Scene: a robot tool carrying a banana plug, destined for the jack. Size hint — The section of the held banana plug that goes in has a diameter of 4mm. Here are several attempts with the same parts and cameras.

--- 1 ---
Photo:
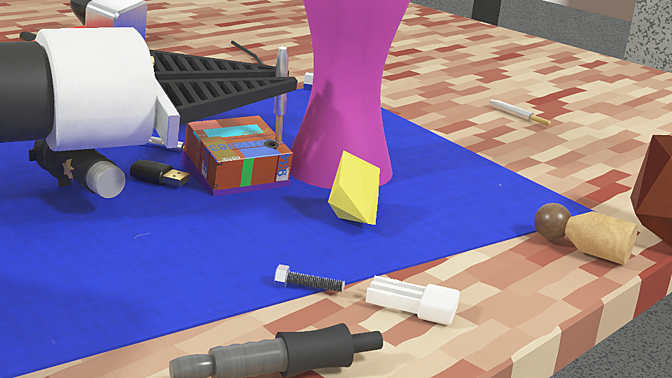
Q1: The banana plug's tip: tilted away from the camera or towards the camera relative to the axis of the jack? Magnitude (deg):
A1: 4 deg towards

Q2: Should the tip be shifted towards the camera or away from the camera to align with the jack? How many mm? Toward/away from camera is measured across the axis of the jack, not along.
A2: 2.0 mm towards

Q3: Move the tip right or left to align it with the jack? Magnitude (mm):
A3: 3.8 mm left
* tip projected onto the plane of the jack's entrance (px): [278, 143]

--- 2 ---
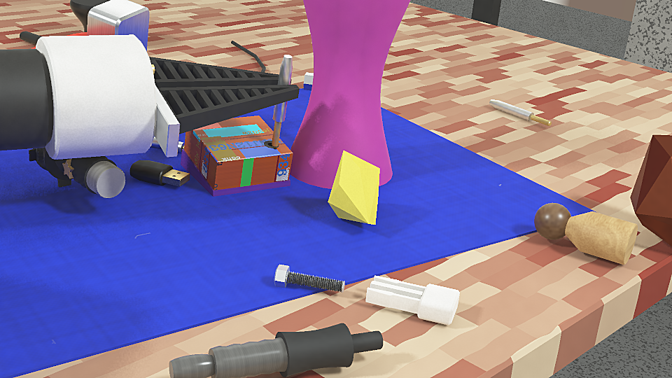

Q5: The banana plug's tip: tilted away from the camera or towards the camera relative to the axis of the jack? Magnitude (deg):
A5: 0 deg

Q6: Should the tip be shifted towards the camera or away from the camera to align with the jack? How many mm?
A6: 1.3 mm away

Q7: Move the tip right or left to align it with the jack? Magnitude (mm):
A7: 2.0 mm left
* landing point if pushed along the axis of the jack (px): [274, 146]

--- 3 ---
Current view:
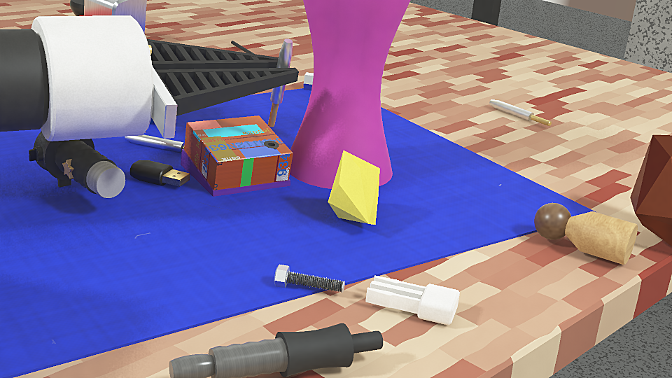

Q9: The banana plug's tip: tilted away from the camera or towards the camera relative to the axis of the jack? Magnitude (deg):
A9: 7 deg away

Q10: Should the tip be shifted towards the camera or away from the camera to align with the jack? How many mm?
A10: 2.5 mm towards

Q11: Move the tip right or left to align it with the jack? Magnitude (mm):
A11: 1.9 mm right
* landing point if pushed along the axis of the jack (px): [268, 142]

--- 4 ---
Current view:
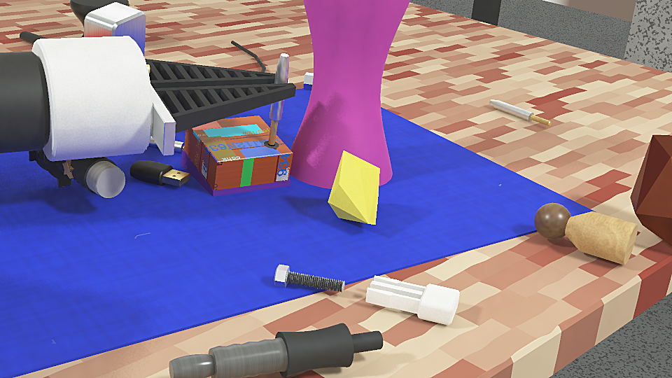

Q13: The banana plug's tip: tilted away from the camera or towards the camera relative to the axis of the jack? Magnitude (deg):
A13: 0 deg

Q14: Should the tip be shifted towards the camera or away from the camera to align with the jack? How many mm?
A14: 0.1 mm towards

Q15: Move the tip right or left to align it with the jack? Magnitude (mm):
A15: 0.1 mm right
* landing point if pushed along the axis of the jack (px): [271, 144]

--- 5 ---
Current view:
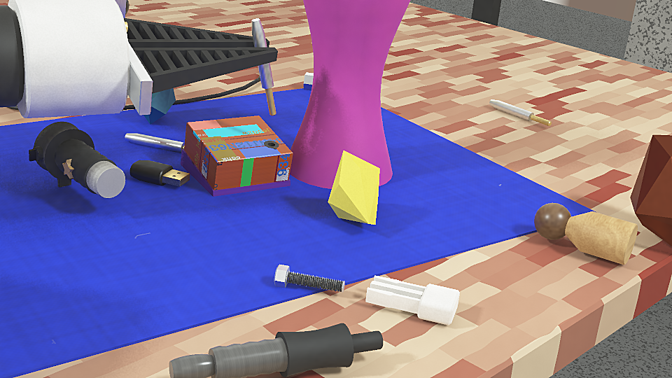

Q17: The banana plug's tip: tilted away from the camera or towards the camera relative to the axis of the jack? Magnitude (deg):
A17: 3 deg towards

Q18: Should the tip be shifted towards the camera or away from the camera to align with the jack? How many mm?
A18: 0.8 mm towards

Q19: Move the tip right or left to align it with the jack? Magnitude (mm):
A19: 1.6 mm right
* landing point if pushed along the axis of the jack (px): [268, 143]

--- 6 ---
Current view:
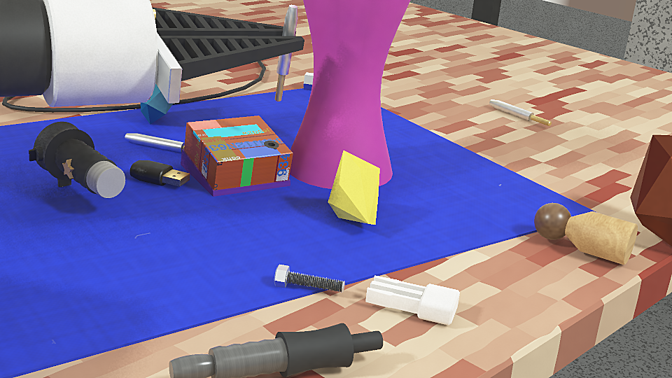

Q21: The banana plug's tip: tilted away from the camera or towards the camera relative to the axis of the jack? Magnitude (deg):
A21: 0 deg

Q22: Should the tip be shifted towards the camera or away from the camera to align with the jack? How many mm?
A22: 0.0 mm

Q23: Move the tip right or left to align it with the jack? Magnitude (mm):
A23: 0.0 mm
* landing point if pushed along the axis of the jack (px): [271, 144]

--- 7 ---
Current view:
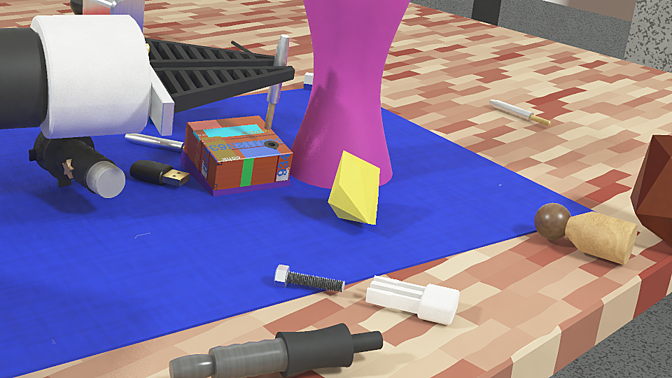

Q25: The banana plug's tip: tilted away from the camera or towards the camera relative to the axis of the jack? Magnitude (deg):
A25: 4 deg towards

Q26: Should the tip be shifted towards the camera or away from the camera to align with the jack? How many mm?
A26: 0.6 mm towards

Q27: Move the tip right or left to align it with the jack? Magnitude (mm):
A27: 3.8 mm right
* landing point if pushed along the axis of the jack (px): [265, 143]

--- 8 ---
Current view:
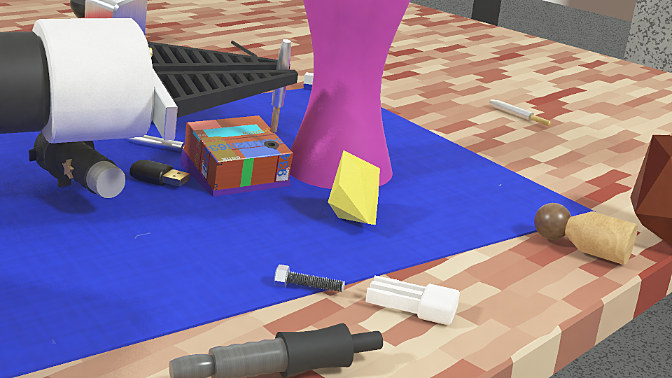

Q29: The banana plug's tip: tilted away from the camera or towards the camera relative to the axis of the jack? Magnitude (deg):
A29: 0 deg

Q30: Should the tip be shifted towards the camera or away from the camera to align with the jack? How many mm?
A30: 0.0 mm

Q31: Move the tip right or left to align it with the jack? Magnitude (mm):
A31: 0.0 mm
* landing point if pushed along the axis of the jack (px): [271, 144]
